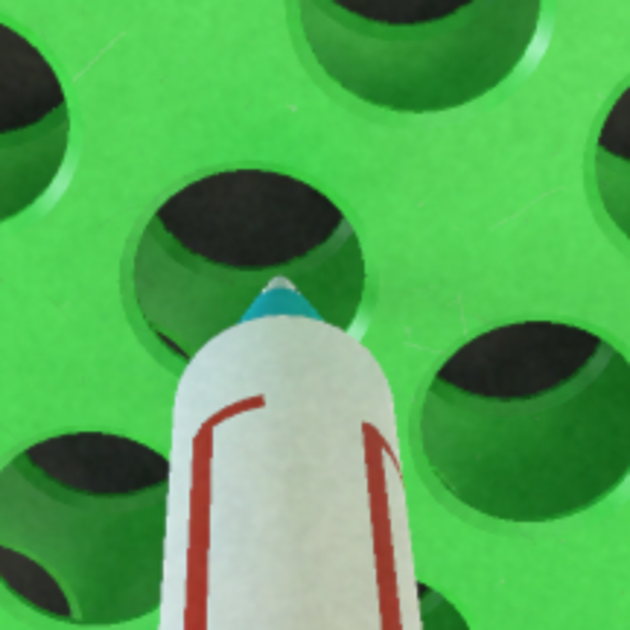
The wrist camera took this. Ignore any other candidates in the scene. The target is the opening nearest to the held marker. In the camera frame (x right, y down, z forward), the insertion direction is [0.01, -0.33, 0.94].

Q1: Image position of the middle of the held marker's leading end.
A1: (279,285)
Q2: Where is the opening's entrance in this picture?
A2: (249,280)
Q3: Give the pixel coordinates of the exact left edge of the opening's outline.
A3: (132,280)
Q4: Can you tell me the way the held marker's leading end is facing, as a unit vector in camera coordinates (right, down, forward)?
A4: [0.00, -0.32, 0.95]
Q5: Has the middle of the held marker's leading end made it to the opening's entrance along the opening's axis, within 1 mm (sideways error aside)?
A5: Yes
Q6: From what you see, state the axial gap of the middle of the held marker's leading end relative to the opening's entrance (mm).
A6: 0.2 mm
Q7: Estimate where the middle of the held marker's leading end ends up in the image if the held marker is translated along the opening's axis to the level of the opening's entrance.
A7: (279,284)
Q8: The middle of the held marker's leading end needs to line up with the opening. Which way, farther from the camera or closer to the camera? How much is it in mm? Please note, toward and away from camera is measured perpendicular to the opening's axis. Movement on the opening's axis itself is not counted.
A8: Closer, 0.3 mm
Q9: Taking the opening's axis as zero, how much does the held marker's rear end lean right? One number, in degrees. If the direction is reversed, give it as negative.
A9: 0
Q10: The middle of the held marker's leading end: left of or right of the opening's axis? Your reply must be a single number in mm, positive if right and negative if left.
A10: +2.4
